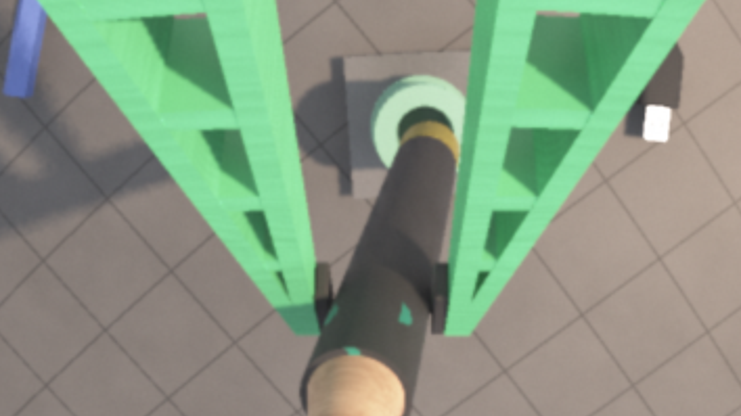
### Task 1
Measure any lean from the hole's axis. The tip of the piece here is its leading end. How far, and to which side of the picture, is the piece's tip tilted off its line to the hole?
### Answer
6.8° to the right
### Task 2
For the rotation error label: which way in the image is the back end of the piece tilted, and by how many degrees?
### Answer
Left, 6.8°
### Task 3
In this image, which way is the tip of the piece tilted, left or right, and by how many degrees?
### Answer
Right, 6.8 degrees
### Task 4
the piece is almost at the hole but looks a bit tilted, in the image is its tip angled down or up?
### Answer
its tip is angled up.
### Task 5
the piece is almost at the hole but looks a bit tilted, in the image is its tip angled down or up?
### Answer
its tip is angled up.
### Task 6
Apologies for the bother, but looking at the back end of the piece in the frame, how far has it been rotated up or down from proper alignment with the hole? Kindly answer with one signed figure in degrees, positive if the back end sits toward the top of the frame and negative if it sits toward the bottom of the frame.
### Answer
-9.8°
